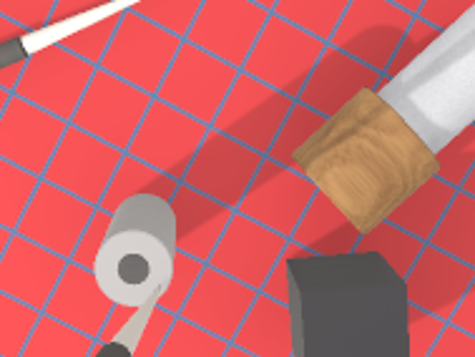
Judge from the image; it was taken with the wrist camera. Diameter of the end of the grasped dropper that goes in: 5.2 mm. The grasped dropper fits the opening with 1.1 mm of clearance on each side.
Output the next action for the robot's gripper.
Tilt the grasped dropper's tail end 7 deg to the right, pivoting on its leading end. Move the grasped dropper 6.3 mm to the left and 4.2 mm toward the top of the picture. Then guide it straight in.

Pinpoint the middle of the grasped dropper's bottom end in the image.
(160, 286)

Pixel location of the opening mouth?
(133, 269)

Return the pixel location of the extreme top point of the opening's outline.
(133, 253)

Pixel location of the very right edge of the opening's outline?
(149, 269)

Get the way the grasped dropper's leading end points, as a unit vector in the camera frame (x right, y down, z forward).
[0.13, -0.21, 0.97]

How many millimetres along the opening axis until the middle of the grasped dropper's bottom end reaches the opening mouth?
Unclear when looking along the axis: roughly 0 to 19 mm. A look from the side would settle it.

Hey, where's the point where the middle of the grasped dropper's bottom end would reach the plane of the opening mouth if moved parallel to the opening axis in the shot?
(160, 286)

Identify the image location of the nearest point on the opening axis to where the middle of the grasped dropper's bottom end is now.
(133, 269)
